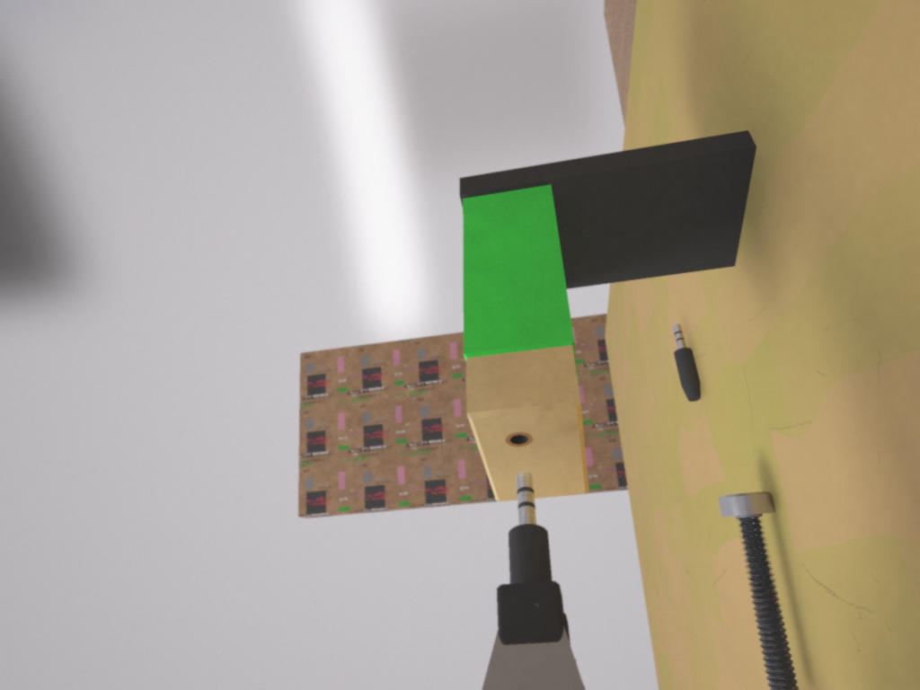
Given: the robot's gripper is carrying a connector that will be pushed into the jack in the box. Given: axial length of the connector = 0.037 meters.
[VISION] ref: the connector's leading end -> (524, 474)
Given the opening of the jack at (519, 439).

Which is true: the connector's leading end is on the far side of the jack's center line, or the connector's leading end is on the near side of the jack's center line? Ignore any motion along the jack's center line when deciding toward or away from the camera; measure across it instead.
far side

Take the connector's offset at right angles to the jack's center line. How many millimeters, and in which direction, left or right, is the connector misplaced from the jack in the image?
1 mm, right

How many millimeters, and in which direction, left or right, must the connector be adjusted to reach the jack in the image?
1 mm, left

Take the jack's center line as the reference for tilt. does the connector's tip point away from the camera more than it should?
yes

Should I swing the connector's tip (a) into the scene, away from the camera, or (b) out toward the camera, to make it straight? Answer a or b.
b

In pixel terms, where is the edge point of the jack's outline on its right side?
(528, 439)

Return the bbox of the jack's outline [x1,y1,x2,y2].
[509, 434, 528, 444]

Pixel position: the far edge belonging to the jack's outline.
(519, 444)

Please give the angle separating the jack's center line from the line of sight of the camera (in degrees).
59°

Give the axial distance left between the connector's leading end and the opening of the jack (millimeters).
8 mm

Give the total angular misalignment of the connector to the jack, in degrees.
7°
